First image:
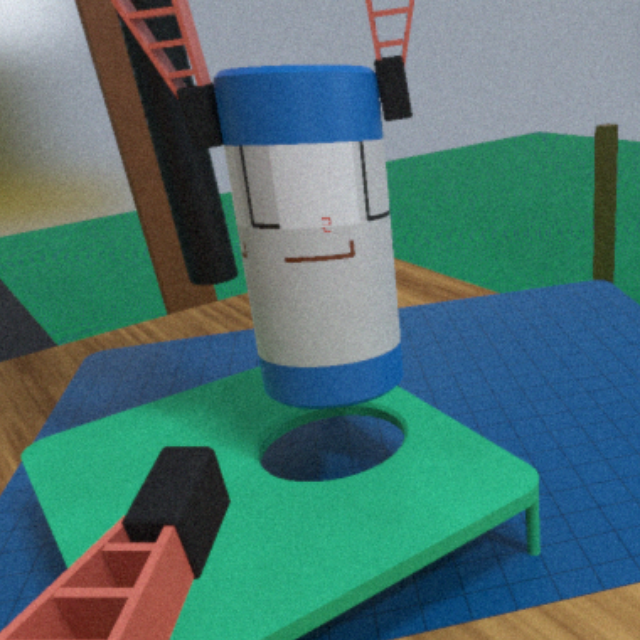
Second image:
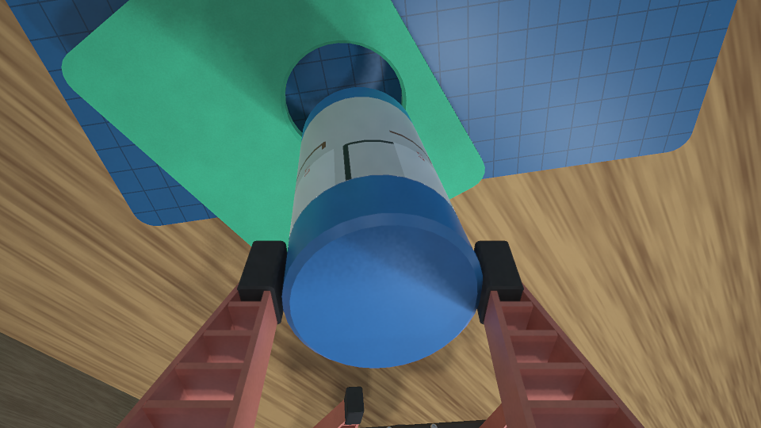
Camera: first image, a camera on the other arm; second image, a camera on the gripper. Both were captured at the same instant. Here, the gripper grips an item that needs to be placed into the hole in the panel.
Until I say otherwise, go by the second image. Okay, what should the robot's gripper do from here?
Tilt the item's back end 2° left and 6° away from the camera, pivoting on its leading end. Shift the item 6 mm left and 7 mm towards the camera. Then guide it straight in.
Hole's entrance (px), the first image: (331, 437)
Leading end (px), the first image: (335, 384)
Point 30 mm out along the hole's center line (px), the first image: (318, 370)
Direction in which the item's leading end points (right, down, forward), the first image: [0.03, 0.93, 0.38]
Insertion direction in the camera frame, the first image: [0.06, 0.88, 0.48]
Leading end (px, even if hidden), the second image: (358, 142)
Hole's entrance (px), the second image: (344, 104)
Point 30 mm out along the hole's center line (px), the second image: (344, 132)
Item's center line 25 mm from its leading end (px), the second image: (362, 165)
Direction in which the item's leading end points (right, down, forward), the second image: [-0.10, -0.52, 0.85]
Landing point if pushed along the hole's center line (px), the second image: (357, 116)
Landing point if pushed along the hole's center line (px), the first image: (346, 444)
